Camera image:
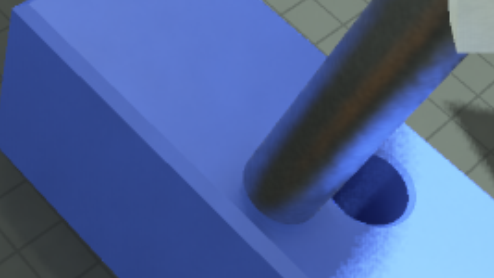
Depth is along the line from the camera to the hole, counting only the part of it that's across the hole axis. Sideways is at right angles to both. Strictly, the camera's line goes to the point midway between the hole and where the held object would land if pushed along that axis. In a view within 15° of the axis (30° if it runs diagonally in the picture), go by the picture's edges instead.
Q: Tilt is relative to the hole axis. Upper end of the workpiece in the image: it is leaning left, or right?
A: right
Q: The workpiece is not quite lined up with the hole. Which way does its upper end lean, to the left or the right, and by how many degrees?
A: To the right, 7°
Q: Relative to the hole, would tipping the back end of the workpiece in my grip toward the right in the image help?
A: No
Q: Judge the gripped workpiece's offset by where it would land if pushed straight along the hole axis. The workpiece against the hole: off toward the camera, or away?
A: toward the camera
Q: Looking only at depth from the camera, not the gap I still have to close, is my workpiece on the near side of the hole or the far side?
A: It's on the near side.
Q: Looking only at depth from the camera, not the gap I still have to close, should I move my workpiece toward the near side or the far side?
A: Toward the far side.
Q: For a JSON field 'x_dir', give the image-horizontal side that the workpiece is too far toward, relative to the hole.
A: left
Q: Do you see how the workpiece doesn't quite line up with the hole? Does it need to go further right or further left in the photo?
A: It needs to go further right.
